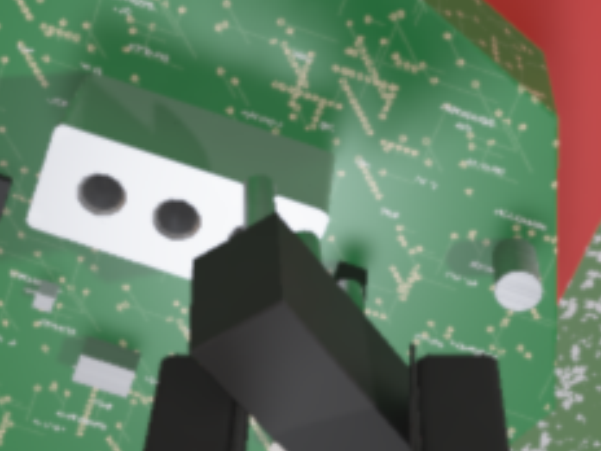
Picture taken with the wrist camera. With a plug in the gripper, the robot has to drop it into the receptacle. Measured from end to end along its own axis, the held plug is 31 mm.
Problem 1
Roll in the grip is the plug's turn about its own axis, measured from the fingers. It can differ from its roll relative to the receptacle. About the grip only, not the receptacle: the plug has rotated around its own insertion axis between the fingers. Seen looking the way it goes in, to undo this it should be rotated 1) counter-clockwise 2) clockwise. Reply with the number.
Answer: 2

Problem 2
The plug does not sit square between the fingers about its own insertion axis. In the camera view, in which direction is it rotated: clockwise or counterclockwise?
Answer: Counterclockwise

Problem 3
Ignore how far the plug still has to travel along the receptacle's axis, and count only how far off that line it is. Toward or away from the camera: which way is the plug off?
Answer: Toward the camera

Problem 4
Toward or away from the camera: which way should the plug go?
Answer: Away from the camera

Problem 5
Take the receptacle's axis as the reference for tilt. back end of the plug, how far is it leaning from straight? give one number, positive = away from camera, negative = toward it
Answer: +3°

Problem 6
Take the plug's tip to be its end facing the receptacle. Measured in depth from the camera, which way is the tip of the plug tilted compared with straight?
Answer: Toward the camera

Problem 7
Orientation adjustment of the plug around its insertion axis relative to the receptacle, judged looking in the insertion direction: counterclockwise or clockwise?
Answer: counterclockwise

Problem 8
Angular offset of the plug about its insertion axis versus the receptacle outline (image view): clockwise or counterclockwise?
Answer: clockwise

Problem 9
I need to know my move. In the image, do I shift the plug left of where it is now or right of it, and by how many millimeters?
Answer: Left of it, 19 mm

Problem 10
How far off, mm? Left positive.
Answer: -19 mm

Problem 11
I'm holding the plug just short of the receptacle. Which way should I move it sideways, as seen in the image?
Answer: Left.

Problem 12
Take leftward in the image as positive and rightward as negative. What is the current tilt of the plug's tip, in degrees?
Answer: 10°
